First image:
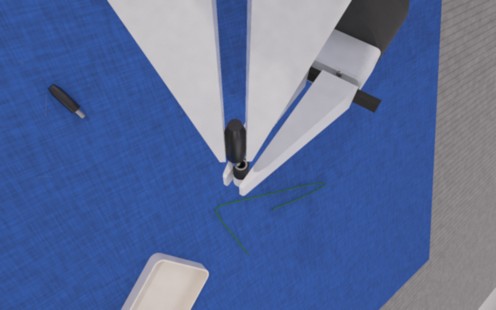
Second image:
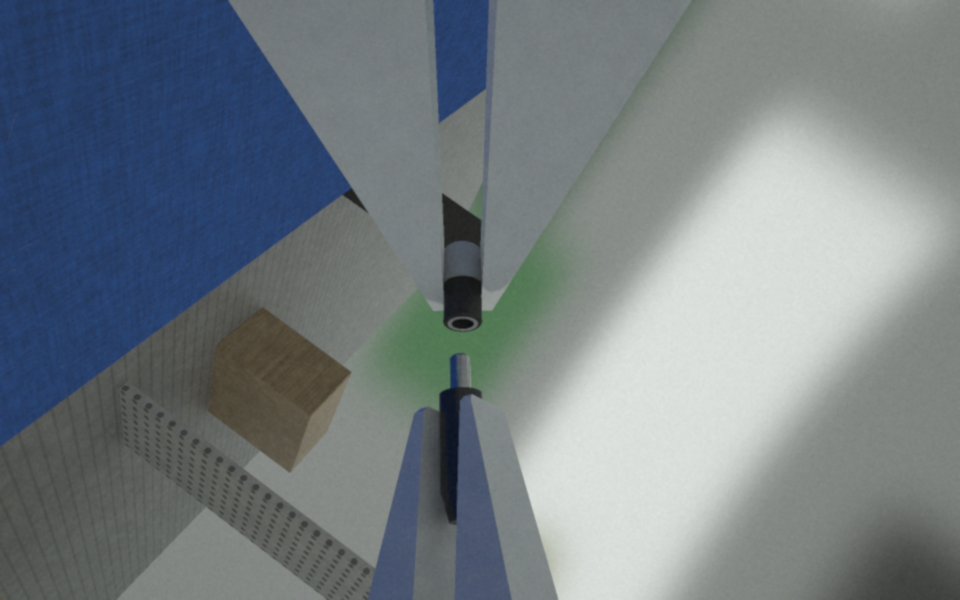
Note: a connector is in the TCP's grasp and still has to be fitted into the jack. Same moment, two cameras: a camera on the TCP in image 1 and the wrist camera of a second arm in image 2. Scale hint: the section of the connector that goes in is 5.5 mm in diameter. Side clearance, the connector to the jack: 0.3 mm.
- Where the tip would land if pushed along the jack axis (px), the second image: (459, 330)
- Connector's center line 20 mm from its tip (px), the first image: (235, 147)
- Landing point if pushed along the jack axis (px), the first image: (236, 168)
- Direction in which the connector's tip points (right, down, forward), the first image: [-0.02, 0.46, 0.89]

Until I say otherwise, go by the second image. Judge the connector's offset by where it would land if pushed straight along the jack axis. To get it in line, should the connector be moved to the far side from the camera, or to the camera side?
To the camera side, 4 mm.
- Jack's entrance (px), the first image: (240, 164)
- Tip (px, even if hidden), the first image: (235, 163)
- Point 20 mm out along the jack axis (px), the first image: (240, 148)
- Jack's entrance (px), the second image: (462, 323)
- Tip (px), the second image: (459, 355)
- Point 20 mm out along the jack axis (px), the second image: (463, 393)
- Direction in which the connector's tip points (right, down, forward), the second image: [-0.04, -0.88, 0.47]
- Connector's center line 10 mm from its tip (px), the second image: (460, 390)
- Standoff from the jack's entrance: 8 mm

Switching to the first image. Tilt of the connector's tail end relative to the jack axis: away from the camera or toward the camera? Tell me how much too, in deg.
Toward, 2 degrees

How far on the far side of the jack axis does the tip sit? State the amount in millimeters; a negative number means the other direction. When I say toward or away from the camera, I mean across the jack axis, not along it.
-3

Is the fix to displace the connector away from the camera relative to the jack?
Yes
